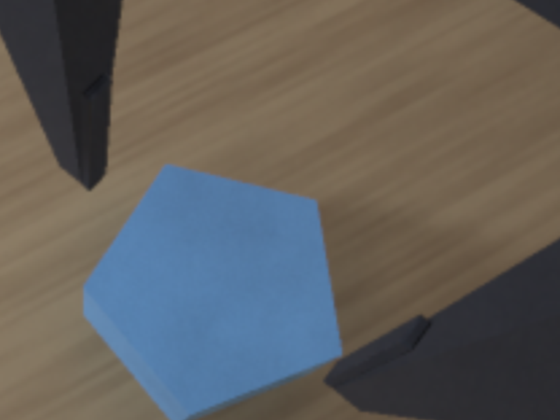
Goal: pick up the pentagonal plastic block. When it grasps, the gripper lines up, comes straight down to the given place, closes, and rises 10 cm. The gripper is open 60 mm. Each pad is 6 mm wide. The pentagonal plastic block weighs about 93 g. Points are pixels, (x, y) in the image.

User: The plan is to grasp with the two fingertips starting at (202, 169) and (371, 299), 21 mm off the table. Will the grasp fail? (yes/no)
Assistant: yes
